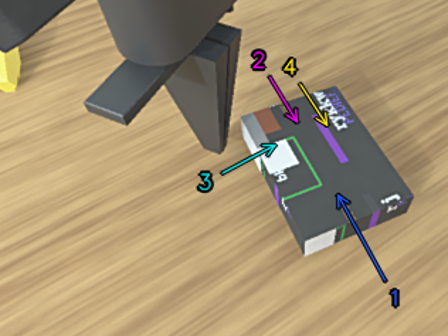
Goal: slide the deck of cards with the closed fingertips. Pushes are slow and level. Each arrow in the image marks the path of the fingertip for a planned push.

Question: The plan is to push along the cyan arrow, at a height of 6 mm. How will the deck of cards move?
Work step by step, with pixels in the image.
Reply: The push goes from [222, 173] to [275, 145].
In the image, it goes mostly right.
The center of mass is at [321, 163].
The push's line passes above the center of mass.
Pushing right, above the center of mass, turns it clockwise.
Answer: It slides, and turns clockwise by about 20° (seen from above).
